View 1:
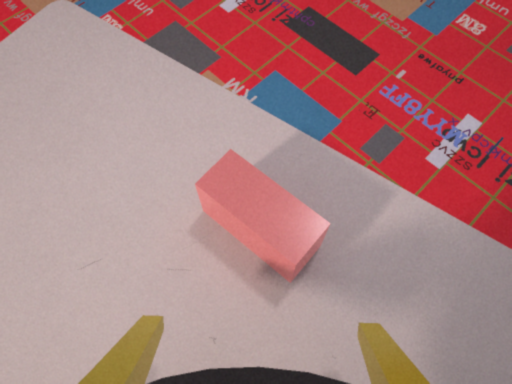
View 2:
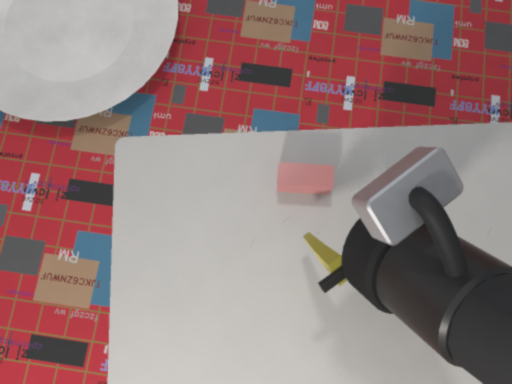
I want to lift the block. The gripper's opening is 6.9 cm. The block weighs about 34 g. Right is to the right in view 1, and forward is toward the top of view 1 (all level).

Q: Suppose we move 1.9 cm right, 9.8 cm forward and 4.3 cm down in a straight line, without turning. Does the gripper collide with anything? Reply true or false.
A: true
